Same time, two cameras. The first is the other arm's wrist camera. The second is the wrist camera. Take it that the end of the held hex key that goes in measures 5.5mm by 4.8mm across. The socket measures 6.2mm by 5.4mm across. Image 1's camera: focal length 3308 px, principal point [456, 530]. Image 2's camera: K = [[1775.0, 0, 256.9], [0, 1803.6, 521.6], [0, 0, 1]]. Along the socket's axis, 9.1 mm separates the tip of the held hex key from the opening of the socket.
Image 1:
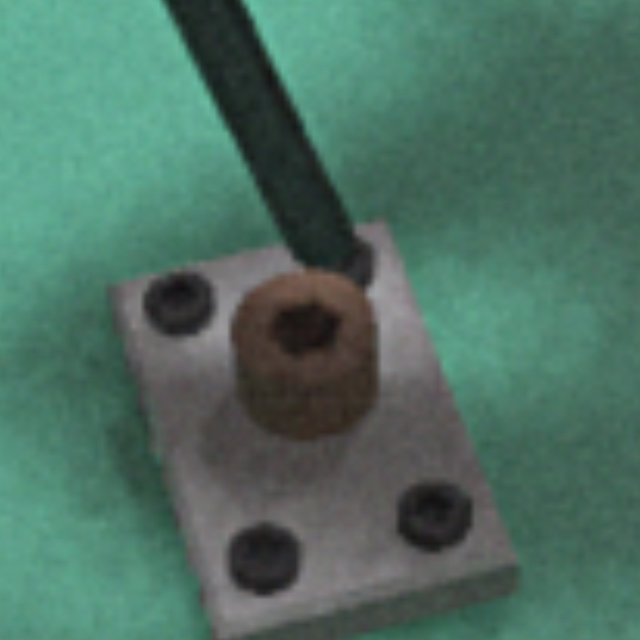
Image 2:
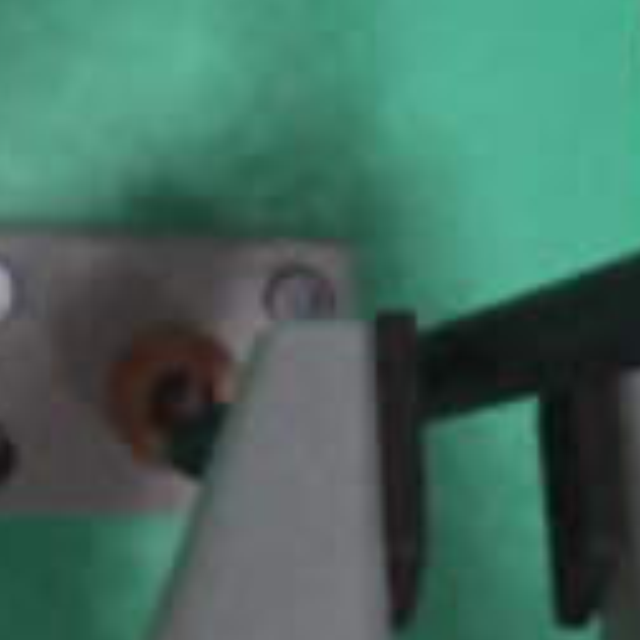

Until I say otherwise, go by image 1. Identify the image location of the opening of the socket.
[303, 326]

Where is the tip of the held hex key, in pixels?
[326, 250]

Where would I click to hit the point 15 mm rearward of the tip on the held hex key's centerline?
[259, 113]

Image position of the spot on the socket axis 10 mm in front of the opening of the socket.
[297, 247]

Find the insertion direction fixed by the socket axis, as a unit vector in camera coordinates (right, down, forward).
[0.02, 0.59, 0.81]

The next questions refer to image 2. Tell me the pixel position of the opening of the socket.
[182, 404]

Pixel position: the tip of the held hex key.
[192, 448]

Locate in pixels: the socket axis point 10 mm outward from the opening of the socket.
[197, 421]

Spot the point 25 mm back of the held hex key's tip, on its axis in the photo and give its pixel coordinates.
[313, 411]

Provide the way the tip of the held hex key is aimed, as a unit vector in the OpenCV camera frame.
[-0.37, 0.06, 0.93]

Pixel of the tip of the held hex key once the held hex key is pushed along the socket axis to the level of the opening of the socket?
[178, 431]

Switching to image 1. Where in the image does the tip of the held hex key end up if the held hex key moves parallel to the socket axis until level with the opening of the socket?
[331, 322]

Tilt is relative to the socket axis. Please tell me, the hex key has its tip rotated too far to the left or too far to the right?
Too far to the right.

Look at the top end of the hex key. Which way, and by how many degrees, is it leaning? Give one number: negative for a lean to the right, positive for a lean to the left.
+17.2°

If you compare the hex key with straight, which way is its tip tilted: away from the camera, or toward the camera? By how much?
Toward the camera, 8.6 degrees

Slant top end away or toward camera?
toward

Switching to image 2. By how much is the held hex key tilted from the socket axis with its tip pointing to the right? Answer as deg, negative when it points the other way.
-12.3
